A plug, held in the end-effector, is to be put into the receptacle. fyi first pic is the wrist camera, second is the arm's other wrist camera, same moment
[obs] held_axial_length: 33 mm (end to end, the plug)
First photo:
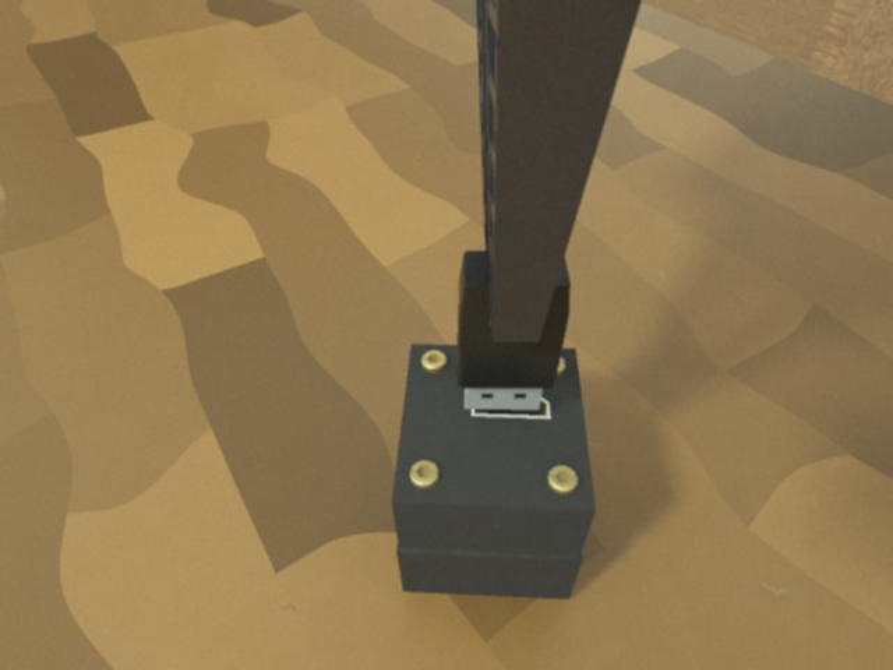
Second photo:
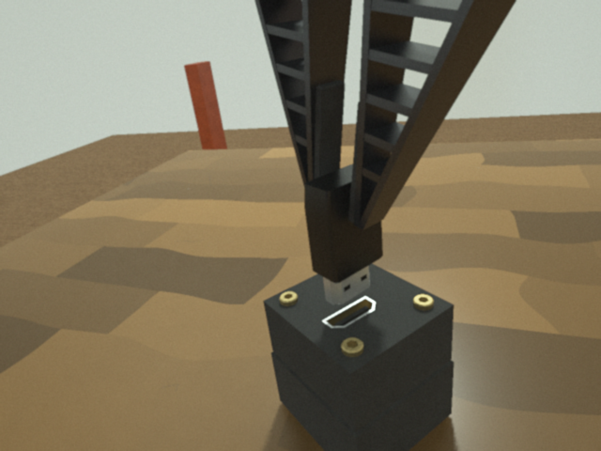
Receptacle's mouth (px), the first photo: [510, 404]
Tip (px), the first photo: [501, 400]
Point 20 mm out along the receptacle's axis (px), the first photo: [517, 337]
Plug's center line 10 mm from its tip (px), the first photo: [505, 366]
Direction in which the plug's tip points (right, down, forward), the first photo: [0.00, 0.70, 0.72]
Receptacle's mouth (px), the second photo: [351, 313]
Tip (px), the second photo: [350, 292]
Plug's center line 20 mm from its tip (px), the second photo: [345, 226]
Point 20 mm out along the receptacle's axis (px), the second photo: [346, 247]
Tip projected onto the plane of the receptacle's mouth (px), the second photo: [351, 306]
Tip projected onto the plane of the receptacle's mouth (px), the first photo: [500, 414]
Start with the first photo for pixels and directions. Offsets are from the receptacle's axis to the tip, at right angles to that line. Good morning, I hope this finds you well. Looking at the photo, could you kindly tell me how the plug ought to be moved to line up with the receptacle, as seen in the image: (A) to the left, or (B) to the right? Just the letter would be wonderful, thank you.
B
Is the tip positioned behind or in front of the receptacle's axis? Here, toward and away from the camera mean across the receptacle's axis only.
In front
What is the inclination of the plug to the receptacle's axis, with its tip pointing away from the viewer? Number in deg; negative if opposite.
-1
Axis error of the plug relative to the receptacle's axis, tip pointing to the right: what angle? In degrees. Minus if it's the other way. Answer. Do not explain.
-1
